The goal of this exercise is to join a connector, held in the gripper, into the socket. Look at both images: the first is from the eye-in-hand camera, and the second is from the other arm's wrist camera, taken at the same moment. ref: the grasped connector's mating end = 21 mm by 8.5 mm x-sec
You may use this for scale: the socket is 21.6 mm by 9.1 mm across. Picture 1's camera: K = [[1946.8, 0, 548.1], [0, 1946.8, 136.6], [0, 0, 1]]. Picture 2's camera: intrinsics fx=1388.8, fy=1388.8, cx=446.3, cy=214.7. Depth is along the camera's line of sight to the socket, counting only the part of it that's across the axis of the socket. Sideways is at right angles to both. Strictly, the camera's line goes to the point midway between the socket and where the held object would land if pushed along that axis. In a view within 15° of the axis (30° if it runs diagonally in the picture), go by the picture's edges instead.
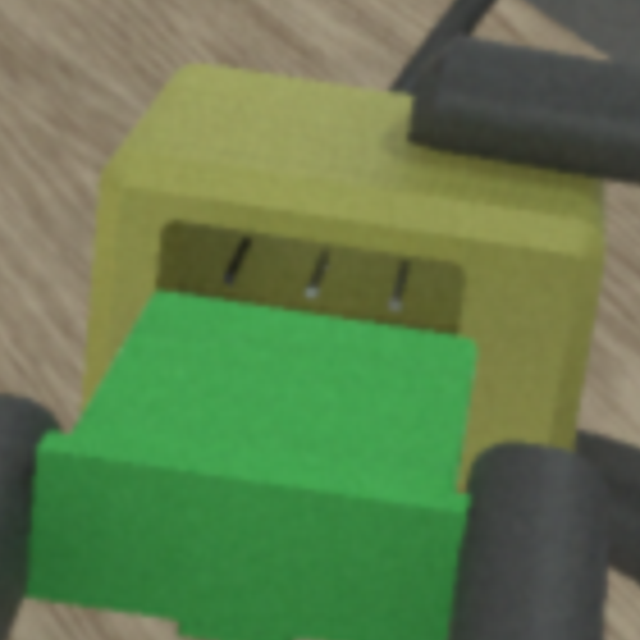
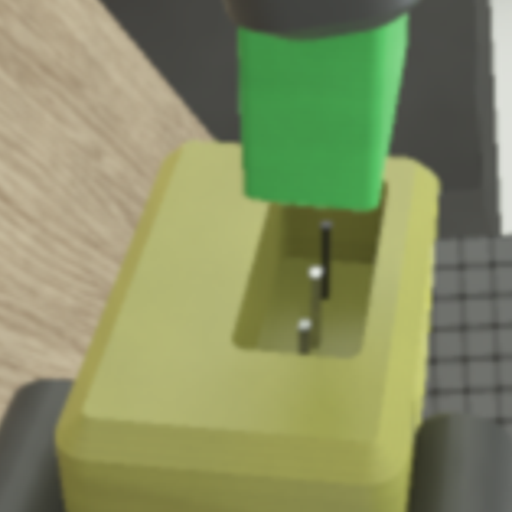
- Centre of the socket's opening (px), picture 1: [308, 300]
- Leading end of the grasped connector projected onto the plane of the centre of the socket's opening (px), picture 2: [328, 274]
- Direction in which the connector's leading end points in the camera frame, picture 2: [-0.06, 0.80, 0.60]
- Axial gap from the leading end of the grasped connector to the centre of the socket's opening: 13.9 mm
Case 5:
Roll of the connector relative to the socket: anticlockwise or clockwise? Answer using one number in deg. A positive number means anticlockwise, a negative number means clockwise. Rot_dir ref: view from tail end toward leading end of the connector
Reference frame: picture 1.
0
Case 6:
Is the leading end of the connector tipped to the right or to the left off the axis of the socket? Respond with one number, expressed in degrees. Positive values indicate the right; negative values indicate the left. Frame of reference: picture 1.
0
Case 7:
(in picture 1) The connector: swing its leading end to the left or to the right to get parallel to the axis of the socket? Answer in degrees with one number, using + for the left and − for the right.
0
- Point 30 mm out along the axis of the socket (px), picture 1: [229, 510]
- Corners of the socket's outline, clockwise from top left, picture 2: [278, 169], [390, 178], [360, 360], [228, 348]
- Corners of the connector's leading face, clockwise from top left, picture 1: [150, 287], [480, 337], [462, 457], [139, 408]
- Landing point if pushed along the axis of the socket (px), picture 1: [337, 289]
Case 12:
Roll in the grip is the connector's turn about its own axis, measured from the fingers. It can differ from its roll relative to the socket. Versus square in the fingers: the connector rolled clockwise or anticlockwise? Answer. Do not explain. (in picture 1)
Clockwise
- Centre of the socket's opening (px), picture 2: [315, 256]
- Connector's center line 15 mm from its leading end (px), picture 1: [268, 486]
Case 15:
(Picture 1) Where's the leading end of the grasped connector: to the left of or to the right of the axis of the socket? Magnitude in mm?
Right, 1.6 mm
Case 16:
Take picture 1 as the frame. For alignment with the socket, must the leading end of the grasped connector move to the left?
Yes
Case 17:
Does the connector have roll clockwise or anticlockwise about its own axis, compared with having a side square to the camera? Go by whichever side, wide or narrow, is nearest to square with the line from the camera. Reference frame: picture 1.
Anticlockwise
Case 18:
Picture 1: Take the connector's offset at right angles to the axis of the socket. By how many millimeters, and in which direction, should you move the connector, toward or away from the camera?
1.6 mm away from the camera
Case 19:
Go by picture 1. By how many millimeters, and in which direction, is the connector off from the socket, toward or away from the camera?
1.6 mm toward the camera
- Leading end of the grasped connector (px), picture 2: [330, 117]
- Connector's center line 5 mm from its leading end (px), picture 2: [331, 53]
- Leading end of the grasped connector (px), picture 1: [308, 373]
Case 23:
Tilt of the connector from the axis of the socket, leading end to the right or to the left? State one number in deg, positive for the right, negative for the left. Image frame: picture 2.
0
